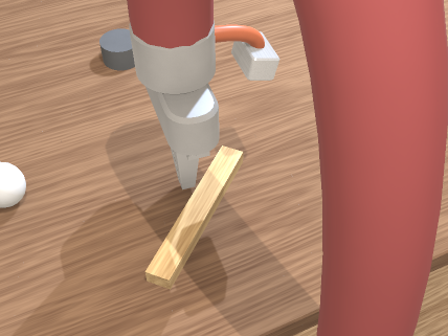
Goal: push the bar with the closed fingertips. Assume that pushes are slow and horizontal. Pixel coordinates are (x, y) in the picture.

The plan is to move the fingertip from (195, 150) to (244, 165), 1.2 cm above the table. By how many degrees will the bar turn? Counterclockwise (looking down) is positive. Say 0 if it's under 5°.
-20
